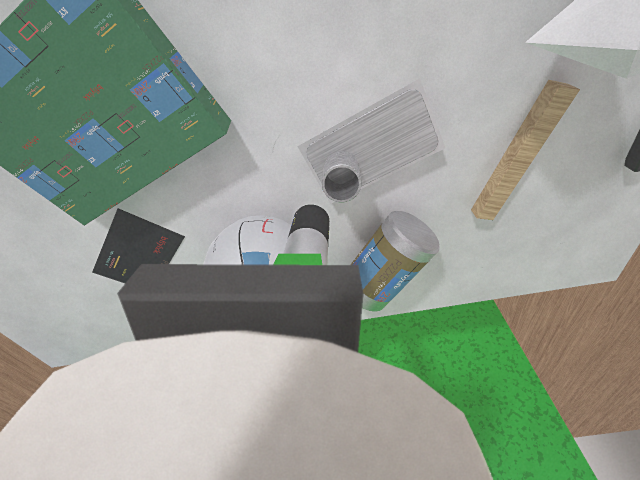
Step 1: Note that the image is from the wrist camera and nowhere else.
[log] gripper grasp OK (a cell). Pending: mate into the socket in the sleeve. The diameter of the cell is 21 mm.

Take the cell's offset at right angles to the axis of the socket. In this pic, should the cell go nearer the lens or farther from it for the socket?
Nearer

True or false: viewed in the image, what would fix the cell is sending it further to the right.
True

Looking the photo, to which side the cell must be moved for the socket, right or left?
Right

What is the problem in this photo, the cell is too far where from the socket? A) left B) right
A
